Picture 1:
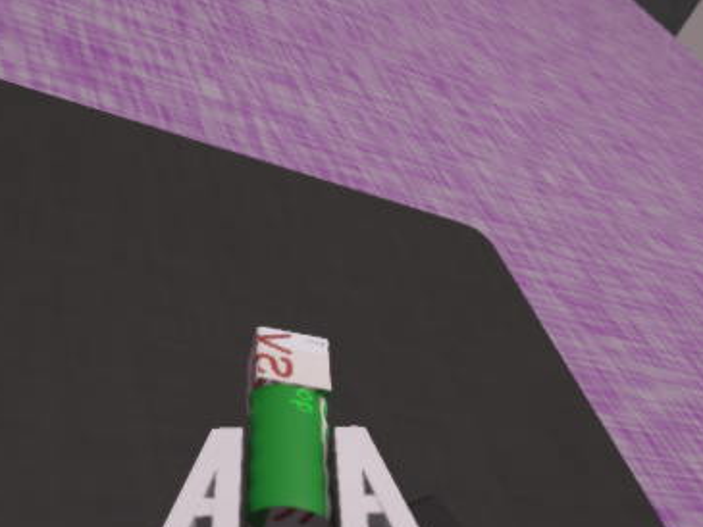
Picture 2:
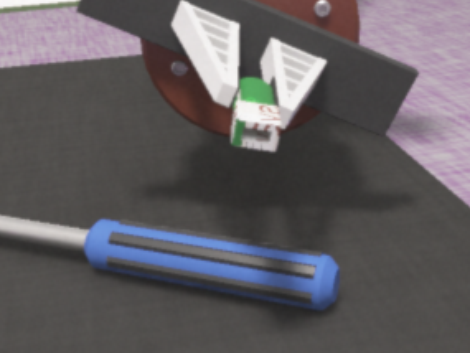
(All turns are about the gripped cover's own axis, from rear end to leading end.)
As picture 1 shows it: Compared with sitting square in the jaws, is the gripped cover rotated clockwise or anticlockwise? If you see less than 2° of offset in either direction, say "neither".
clockwise
